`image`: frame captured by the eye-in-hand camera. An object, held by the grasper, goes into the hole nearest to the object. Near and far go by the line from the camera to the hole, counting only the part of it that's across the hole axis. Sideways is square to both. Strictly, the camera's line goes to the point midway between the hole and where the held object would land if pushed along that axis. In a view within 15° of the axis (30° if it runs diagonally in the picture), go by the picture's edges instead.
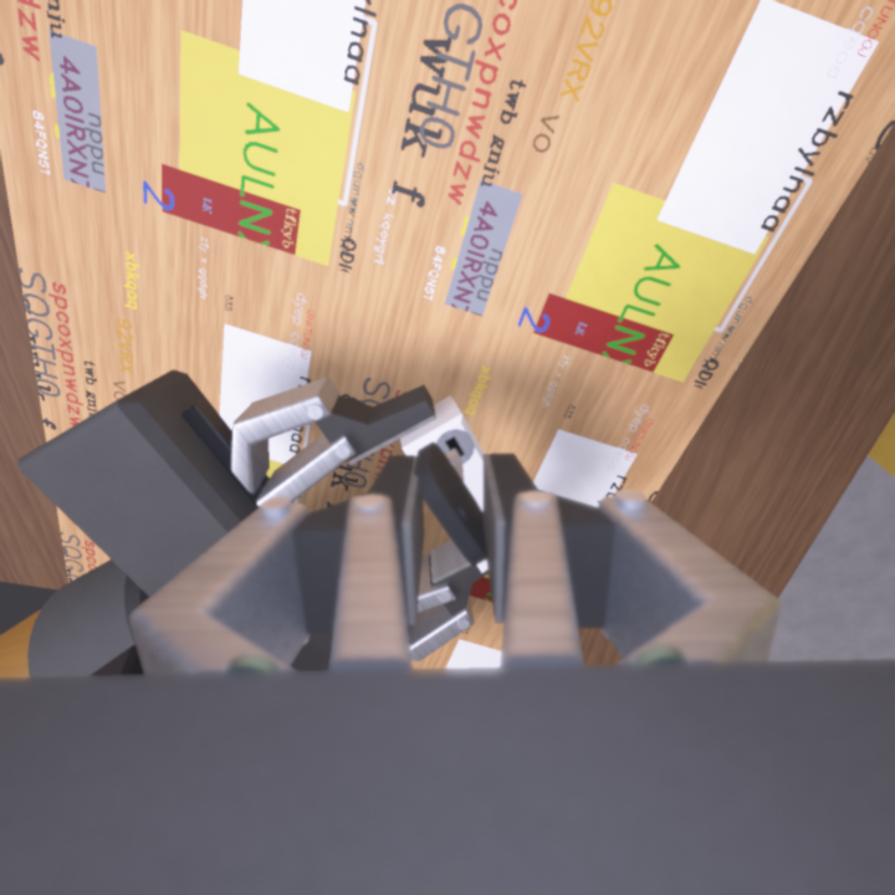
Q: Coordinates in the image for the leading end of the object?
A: x=452, y=453
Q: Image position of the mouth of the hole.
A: x=454, y=448
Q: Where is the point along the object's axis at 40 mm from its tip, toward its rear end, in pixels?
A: x=454, y=521
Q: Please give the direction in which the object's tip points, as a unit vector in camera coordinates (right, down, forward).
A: [-0.01, -0.33, 0.94]
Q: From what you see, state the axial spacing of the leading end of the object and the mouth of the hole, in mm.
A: 15.1 mm
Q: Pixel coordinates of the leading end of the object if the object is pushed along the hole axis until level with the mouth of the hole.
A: x=444, y=435
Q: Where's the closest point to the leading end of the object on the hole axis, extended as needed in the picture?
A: x=463, y=466
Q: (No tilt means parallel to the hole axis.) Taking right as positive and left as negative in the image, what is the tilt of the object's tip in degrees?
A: 7°
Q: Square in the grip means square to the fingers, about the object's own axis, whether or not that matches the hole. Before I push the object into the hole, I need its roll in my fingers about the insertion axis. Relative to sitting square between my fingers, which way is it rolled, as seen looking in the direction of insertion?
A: Counterclockwise
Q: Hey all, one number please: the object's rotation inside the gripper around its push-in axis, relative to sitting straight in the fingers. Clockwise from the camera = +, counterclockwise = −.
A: -31°
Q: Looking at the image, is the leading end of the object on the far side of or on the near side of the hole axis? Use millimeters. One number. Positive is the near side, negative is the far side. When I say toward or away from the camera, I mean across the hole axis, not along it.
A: +5.0
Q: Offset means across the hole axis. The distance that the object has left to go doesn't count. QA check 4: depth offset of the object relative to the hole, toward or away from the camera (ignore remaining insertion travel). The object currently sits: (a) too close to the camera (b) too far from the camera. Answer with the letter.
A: a
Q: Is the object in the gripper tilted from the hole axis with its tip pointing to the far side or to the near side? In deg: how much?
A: Far side, 4°
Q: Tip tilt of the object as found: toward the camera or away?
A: As found, the tip is tilted 4° away from the camera.
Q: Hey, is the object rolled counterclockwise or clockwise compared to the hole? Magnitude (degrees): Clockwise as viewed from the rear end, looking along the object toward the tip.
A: Counterclockwise, 3°
